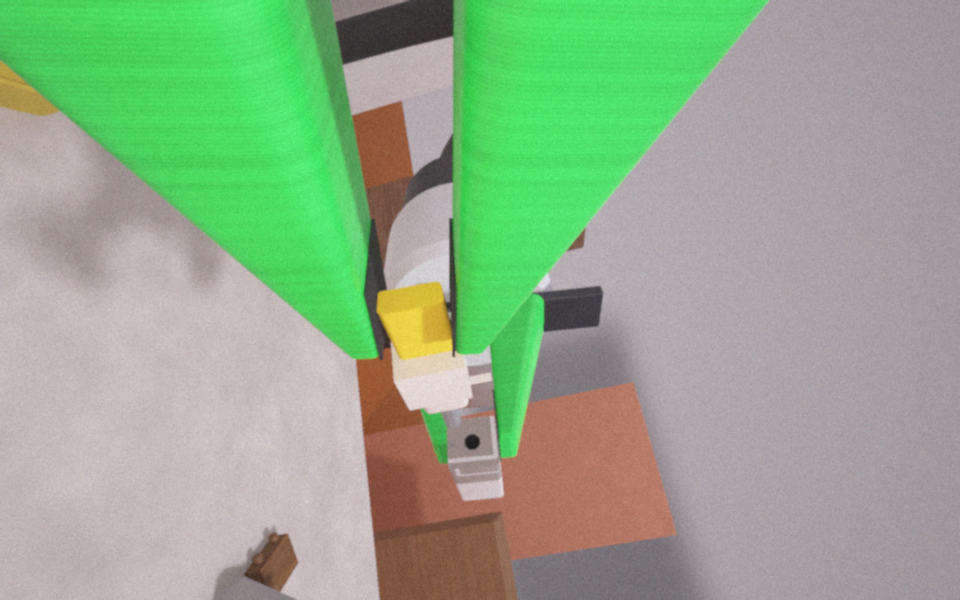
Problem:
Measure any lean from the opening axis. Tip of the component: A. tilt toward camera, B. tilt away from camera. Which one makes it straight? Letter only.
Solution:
A
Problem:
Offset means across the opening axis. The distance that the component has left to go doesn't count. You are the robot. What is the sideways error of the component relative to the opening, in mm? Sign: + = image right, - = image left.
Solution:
-3.8 mm
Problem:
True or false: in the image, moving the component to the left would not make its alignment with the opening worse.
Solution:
False
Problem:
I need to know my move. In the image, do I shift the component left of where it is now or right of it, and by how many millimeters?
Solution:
Right of it, 3.8 mm
